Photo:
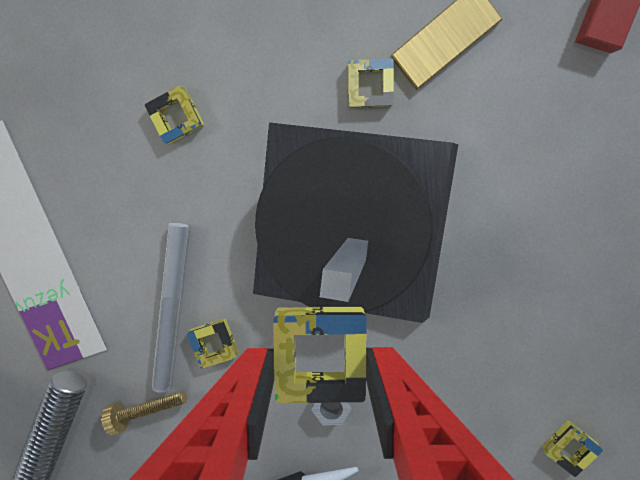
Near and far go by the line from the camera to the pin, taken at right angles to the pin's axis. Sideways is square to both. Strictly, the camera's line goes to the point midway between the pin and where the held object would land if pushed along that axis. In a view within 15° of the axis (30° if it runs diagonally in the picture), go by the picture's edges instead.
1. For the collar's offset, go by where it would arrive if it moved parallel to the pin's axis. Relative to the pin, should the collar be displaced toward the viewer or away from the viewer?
Toward the viewer
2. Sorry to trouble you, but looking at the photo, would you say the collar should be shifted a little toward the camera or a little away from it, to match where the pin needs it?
toward
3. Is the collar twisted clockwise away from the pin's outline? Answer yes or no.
No
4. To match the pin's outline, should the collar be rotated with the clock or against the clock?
with
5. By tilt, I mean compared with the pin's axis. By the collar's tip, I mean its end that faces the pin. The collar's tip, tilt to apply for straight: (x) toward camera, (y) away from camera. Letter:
x
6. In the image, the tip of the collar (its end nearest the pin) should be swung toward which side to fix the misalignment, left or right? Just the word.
right
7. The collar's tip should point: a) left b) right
b
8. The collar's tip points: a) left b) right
a
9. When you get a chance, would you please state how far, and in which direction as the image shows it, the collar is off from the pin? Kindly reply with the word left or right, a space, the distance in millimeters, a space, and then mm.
right 3.7 mm
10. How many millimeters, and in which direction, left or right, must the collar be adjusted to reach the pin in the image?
3.7 mm, left
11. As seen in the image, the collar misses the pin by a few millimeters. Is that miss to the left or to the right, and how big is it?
To the right, 3.7 mm
